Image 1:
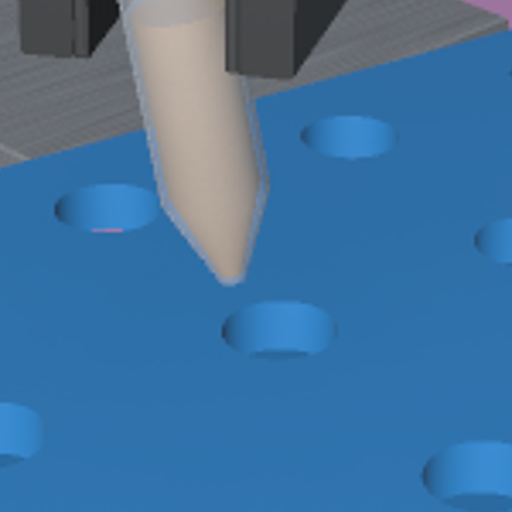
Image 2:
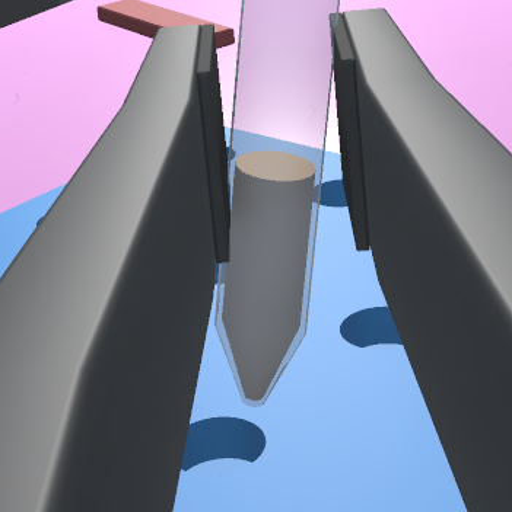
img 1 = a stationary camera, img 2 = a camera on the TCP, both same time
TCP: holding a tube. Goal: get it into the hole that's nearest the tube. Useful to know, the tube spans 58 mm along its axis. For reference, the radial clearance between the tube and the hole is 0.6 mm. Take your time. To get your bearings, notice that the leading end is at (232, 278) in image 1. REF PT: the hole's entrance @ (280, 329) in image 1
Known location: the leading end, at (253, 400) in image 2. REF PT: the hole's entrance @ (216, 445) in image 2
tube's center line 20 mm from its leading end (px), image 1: (200, 118)
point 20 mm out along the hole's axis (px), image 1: (281, 172)
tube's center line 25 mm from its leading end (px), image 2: (270, 223)
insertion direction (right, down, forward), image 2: [0.09, 0.97, 0.22]
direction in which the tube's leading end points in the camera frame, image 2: [-0.08, 0.97, 0.21]
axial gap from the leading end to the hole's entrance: 6 mm
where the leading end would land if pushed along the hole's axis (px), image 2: (257, 441)
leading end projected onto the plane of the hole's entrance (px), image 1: (232, 325)
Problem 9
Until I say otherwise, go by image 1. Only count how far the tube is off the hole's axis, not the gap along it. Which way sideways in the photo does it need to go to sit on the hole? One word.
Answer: right
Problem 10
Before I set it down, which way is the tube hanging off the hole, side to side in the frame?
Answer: Left
